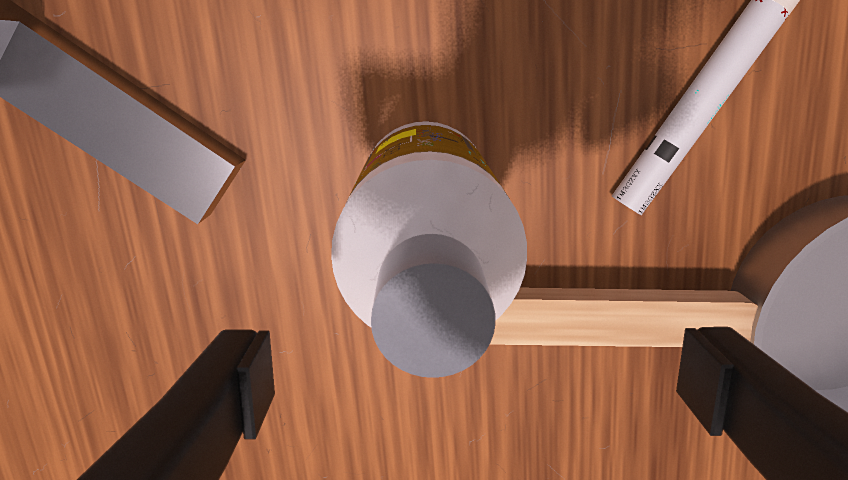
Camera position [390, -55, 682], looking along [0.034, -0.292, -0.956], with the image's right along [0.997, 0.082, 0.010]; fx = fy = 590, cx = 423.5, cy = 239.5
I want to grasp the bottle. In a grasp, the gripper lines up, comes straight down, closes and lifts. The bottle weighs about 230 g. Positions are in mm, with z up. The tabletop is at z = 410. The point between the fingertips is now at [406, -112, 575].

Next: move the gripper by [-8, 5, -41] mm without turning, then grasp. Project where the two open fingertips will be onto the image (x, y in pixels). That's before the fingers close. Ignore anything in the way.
[278, 265] and [588, 264]

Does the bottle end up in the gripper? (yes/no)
yes
